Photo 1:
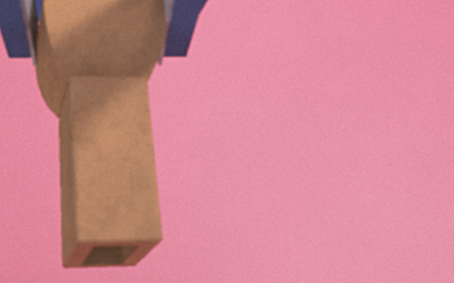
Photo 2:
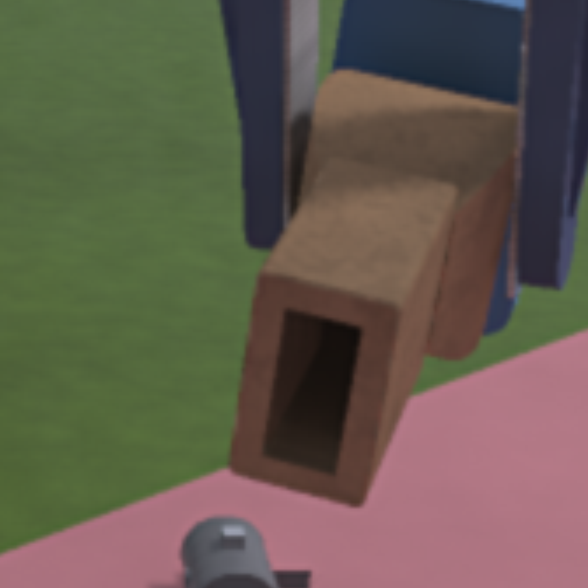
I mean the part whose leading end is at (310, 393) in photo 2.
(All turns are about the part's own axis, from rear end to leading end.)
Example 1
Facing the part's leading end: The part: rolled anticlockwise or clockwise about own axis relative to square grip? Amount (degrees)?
8.1° clockwise
